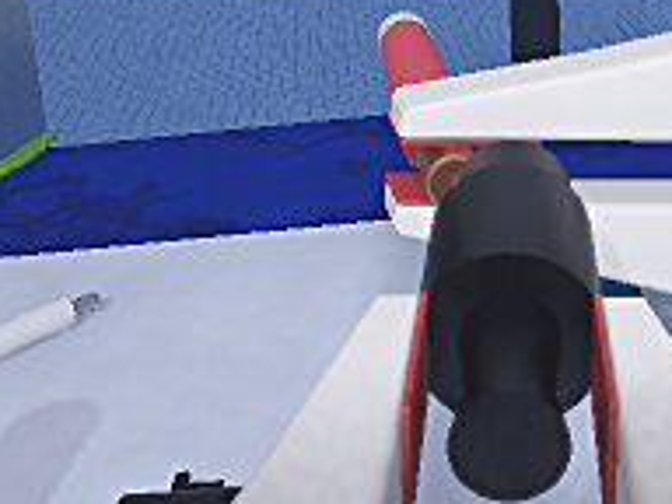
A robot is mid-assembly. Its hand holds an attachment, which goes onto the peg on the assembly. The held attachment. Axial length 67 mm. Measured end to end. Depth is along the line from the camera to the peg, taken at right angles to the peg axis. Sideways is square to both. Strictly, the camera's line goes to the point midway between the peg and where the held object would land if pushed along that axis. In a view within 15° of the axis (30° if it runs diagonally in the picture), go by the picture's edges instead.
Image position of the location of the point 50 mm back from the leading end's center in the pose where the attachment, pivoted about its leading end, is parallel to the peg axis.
(577, 329)

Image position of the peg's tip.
(455, 183)

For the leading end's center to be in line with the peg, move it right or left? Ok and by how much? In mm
Left, 7.9 mm

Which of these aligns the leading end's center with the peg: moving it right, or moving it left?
Left

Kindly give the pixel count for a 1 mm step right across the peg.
6.0

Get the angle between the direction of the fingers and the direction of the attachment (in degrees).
0 deg

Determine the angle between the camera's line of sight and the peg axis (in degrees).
20 deg

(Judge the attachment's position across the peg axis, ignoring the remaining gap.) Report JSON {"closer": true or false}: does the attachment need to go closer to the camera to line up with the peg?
{"closer": true}

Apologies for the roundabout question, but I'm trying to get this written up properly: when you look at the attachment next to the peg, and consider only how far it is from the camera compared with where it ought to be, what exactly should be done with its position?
Move it closer to the camera

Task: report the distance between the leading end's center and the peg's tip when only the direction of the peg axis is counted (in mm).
3.3 mm

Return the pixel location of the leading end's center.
(511, 195)

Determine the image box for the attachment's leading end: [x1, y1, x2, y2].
[451, 139, 571, 251]

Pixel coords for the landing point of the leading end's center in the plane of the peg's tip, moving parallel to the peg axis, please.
(508, 189)

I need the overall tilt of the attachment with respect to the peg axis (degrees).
10 deg
